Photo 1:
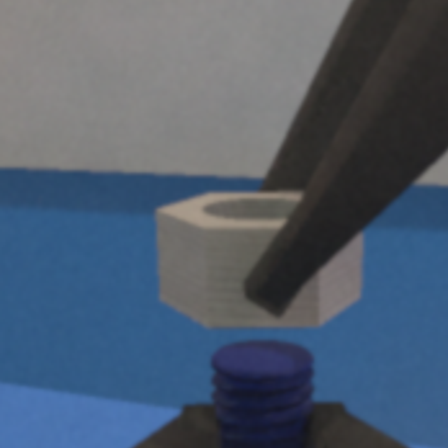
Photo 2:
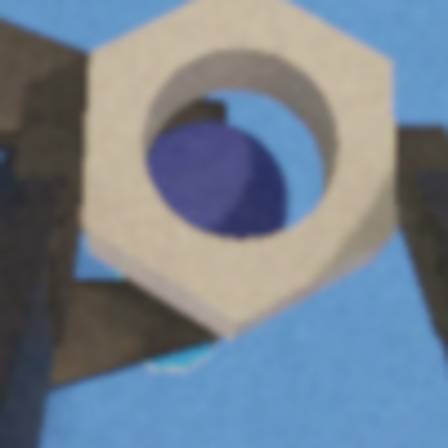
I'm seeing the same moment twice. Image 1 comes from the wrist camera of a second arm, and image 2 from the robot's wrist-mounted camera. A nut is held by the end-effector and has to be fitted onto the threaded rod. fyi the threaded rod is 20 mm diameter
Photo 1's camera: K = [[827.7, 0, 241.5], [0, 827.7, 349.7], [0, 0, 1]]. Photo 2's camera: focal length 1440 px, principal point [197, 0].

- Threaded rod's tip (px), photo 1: [262, 354]
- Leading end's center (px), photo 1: [260, 300]
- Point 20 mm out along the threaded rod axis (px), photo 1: [262, 248]
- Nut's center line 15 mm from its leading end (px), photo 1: [260, 219]
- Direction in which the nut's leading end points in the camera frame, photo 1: [0.01, 0.94, 0.35]
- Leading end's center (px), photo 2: [233, 177]
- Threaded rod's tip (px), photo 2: [211, 196]
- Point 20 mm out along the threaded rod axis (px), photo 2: [225, 159]
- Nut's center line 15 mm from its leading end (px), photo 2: [239, 146]
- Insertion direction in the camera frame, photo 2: [-0.06, 0.33, 0.94]
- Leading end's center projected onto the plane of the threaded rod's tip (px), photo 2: [226, 195]
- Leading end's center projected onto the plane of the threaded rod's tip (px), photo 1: [260, 351]
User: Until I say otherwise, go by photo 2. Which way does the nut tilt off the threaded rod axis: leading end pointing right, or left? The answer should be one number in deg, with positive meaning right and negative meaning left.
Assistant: 2
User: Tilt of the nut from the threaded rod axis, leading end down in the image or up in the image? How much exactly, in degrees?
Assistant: 0°
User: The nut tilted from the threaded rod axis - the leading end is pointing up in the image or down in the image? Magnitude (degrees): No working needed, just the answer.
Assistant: 0°
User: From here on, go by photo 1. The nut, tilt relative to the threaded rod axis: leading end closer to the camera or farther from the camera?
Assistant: Farther
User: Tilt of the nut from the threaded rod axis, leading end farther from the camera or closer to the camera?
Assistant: Farther
